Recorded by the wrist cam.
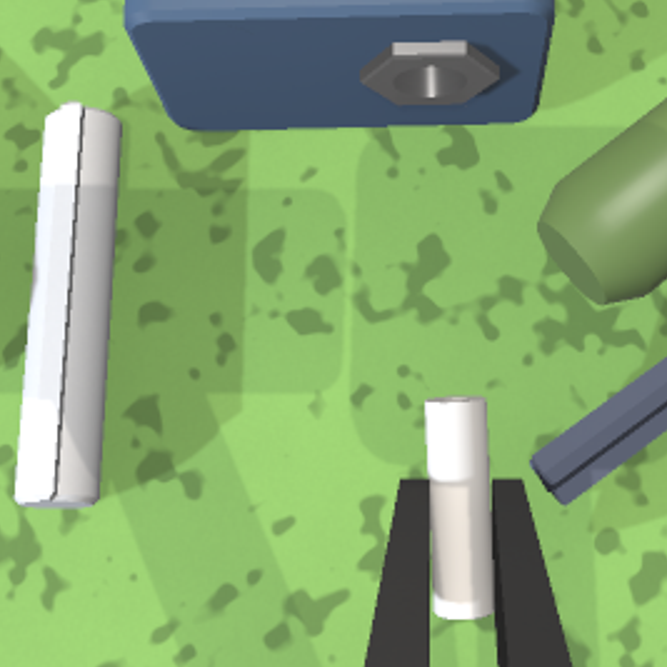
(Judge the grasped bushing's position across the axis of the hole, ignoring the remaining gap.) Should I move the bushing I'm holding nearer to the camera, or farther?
I should move it nearer.

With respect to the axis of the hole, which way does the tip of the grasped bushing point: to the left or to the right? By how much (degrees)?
left, 1°

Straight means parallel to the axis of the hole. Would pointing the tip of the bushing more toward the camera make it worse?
Yes

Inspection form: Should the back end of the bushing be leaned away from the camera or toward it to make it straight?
The back end should be leaned 16° toward the camera.

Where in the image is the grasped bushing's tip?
(455, 399)

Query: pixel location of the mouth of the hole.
(430, 82)

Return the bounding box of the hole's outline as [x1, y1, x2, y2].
[392, 66, 467, 97]

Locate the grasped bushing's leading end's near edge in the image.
(455, 402)

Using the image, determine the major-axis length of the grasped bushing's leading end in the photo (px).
61 px

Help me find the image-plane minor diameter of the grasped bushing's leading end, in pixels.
7 px

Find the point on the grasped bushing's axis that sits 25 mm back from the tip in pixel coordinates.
(463, 586)

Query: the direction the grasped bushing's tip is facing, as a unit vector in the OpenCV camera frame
[-0.04, -1.00, 0.05]

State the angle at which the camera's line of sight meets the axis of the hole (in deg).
66°

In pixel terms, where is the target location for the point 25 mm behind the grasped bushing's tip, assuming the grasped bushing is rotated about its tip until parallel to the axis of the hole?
(461, 592)

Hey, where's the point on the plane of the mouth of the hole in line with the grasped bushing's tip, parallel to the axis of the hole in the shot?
(445, 90)
